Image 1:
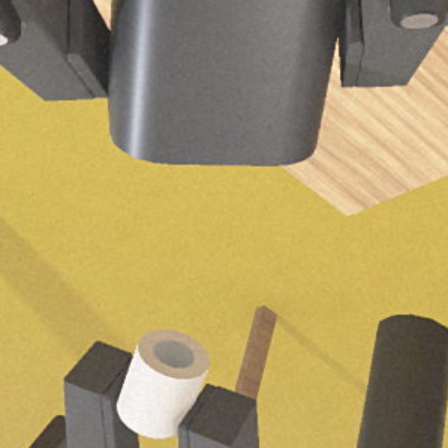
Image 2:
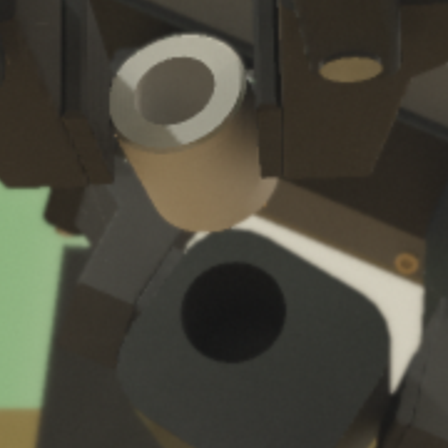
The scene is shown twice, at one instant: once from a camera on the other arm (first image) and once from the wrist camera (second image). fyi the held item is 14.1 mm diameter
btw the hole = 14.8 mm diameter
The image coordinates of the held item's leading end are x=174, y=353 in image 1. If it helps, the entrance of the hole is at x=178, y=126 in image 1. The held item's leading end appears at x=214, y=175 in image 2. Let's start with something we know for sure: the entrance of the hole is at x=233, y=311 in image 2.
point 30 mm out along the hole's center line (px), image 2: x=204, y=234
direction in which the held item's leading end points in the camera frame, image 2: [0.24, 0.47, 0.85]
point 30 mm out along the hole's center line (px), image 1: x=164, y=272
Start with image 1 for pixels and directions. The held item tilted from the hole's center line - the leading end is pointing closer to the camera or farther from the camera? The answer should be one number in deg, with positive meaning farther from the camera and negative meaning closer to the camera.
6.2
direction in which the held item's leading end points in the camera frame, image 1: [0.34, -0.87, -0.36]
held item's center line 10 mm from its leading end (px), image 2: x=188, y=119
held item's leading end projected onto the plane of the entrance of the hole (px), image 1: x=197, y=131
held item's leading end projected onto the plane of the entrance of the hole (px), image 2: x=257, y=313
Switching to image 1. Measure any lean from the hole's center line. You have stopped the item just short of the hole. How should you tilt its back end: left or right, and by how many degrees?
Right, 11.8°
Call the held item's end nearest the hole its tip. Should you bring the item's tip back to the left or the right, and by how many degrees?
The left, 11.8°
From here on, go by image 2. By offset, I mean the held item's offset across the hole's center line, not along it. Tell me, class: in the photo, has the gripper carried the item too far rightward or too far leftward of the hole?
It has carried it too far rightward.
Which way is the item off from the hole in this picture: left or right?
right
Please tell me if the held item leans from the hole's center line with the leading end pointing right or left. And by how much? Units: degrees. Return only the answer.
4.5° right
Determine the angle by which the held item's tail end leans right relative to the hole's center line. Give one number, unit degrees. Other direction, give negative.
-4.5
